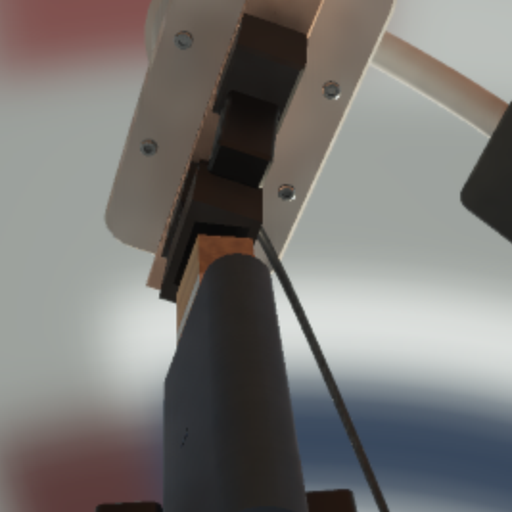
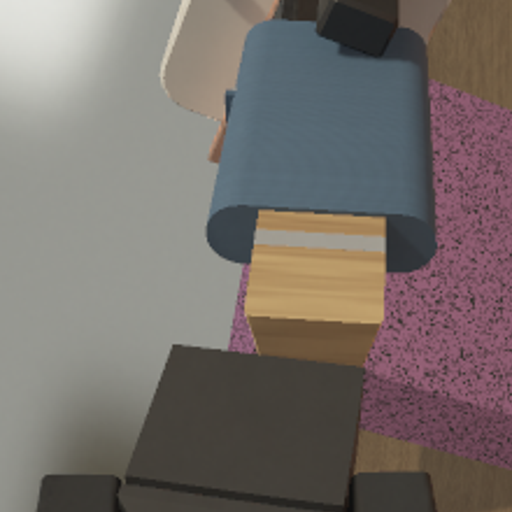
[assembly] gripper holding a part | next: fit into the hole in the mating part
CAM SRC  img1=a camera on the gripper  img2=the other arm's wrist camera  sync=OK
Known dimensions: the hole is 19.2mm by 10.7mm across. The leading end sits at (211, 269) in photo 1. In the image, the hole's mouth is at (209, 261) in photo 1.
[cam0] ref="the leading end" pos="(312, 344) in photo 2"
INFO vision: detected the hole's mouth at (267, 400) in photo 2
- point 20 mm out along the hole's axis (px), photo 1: (203, 308)
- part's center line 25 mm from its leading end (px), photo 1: (216, 351)
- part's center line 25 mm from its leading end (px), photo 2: (322, 221)
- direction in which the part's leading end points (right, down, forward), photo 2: [-0.10, 0.69, -0.72]
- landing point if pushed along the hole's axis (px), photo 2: (299, 405)
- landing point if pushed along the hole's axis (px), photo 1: (214, 243)
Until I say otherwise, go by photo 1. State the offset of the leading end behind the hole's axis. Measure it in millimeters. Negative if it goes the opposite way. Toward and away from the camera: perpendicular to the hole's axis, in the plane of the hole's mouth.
-3.9
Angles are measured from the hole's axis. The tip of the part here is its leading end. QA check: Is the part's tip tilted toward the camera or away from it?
The tip is tilted 6° toward the camera.
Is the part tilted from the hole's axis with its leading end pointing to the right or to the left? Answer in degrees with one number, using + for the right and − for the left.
-5
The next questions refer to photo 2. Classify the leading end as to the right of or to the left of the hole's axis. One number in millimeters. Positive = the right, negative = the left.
+3.9
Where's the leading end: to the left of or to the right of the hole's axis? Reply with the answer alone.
right
